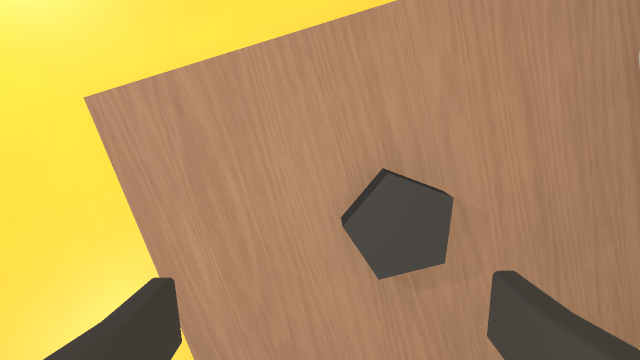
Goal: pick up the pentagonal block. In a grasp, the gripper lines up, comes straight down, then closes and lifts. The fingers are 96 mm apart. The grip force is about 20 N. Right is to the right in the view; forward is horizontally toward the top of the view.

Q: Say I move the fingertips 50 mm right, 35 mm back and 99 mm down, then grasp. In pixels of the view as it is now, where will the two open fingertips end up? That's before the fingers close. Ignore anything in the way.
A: (330, 267) and (483, 264)

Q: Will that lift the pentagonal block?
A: Yes.

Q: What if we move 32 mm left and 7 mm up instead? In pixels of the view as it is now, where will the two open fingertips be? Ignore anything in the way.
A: (57, 326) and (390, 320)

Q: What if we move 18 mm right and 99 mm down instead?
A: (278, 213) and (436, 210)

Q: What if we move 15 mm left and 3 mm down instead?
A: (137, 305) and (437, 299)

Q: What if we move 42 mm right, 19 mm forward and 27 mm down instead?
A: (314, 224) and (568, 219)
